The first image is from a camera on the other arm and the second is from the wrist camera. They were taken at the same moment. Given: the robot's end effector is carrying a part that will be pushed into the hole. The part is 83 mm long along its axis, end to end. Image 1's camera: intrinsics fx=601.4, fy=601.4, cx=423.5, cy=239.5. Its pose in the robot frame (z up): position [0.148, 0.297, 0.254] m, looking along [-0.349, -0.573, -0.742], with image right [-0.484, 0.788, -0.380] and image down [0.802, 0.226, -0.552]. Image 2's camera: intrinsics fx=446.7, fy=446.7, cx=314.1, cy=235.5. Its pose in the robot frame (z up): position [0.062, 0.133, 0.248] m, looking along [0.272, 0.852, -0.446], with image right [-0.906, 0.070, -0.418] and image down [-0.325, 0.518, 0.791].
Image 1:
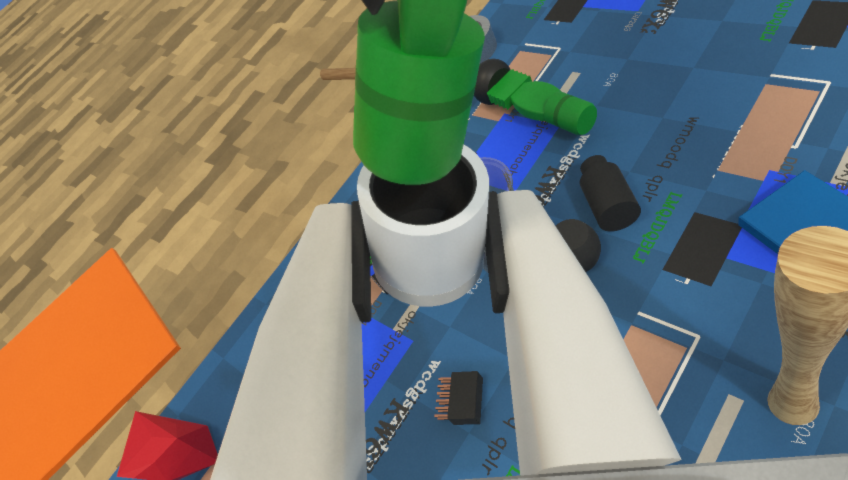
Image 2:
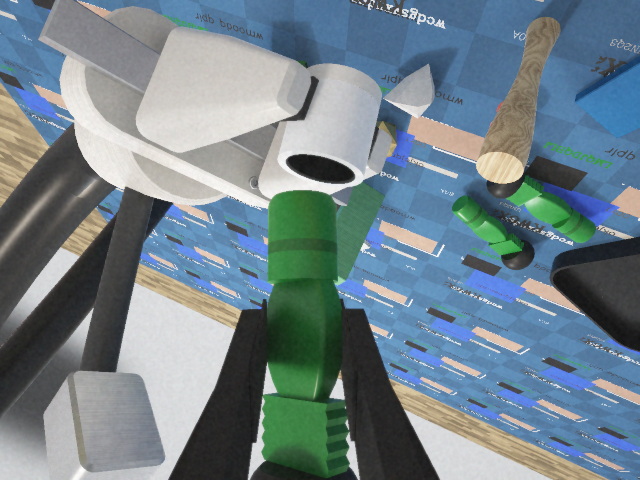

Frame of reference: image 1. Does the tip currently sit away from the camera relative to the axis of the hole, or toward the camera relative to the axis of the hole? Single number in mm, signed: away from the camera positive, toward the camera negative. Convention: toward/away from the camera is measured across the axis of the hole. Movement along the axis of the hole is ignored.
-1.6
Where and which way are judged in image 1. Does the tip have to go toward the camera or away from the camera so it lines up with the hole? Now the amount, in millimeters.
away, 1.6 mm
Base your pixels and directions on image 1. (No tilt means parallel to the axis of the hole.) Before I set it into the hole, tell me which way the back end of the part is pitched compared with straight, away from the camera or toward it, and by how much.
Away from the camera by 10°
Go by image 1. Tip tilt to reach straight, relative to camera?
10° away from the camera.
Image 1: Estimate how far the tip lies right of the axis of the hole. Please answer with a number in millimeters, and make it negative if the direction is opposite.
-2.5
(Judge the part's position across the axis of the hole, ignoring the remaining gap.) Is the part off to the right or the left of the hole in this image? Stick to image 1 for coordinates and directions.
The left
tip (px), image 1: (406, 154)
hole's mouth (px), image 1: (422, 182)
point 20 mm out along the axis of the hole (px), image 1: (417, 100)
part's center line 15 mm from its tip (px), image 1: (416, 75)
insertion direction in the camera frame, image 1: [0.04, 0.58, 0.82]
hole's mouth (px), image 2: (320, 170)
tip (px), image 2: (302, 199)
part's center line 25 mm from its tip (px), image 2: (302, 290)
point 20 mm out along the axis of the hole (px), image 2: (303, 238)
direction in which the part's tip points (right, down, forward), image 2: [-0.01, -0.98, 0.21]
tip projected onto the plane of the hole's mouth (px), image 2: (310, 167)
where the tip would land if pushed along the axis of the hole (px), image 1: (410, 189)
